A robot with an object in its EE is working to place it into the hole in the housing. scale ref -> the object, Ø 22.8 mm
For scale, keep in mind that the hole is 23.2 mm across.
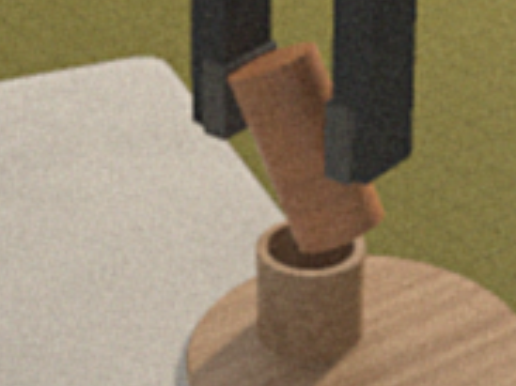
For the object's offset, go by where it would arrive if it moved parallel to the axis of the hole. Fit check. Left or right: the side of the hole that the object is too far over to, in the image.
Right
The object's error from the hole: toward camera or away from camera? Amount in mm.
Toward camera, 12.9 mm.
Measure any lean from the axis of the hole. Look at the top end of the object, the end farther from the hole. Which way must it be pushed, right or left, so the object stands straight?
Right
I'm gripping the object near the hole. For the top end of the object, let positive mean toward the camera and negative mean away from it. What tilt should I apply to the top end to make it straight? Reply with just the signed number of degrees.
15
